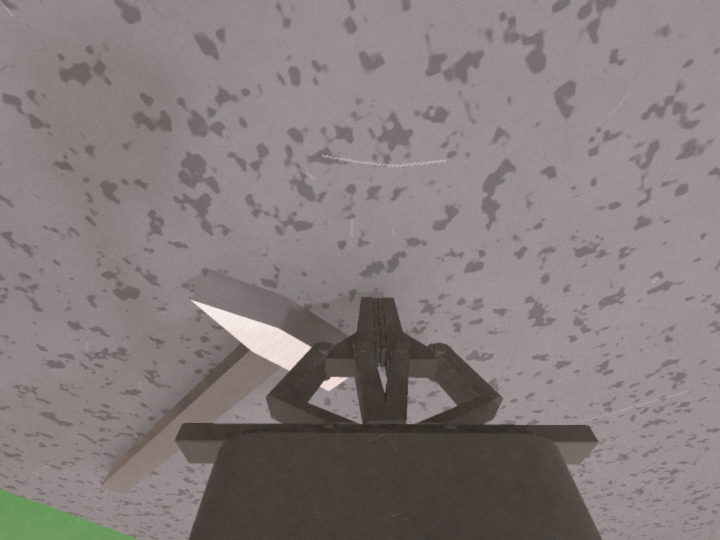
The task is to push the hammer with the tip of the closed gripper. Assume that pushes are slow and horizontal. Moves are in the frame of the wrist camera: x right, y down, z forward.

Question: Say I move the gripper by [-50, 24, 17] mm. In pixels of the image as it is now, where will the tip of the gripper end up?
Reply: [280, 347]

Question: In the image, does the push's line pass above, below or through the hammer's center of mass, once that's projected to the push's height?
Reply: Through it

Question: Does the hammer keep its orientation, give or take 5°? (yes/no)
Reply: yes
